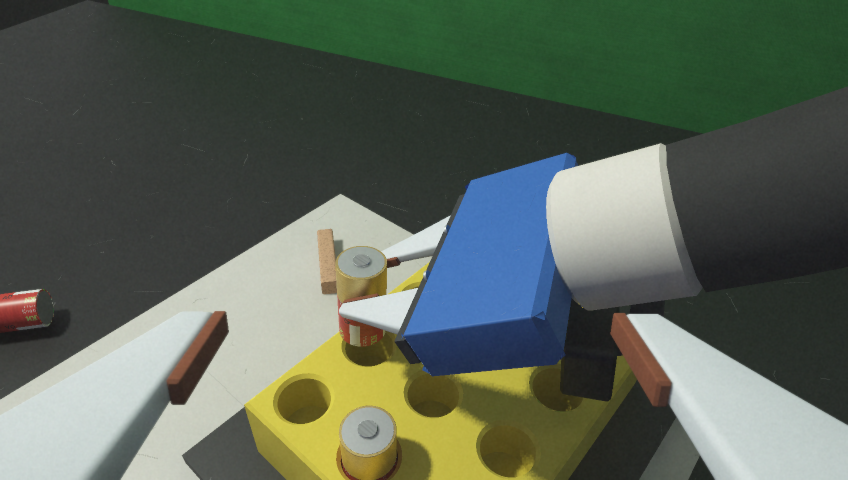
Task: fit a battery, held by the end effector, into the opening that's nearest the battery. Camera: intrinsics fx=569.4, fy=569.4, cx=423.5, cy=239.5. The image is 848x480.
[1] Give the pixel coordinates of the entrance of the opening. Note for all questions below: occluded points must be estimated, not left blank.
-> [369, 344]
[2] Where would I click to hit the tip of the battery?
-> [362, 328]
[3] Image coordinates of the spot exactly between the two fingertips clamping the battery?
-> [356, 285]
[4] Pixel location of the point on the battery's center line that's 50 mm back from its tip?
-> [361, 261]
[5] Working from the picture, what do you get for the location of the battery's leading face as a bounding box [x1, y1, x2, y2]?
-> [339, 312, 385, 346]
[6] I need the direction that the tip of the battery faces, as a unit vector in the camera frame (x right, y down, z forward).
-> [-0.06, 0.77, 0.63]
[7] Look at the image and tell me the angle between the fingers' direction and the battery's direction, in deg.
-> 59°
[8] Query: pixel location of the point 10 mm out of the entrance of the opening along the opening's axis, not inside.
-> [368, 332]
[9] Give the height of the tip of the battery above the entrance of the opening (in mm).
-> 9.4 mm
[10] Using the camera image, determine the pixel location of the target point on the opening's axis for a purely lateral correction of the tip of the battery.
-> [368, 333]
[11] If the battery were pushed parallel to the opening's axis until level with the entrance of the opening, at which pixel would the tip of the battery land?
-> [363, 339]
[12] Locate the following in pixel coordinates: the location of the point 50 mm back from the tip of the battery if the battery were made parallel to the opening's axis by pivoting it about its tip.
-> [358, 263]
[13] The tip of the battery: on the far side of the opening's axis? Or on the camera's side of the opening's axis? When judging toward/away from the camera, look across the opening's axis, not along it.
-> far side
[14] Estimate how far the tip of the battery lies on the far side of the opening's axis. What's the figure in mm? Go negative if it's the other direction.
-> 3.7
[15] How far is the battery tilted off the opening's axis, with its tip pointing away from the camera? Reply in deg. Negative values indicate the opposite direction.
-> -1
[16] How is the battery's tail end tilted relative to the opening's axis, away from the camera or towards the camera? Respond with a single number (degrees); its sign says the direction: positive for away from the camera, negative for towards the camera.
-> 1
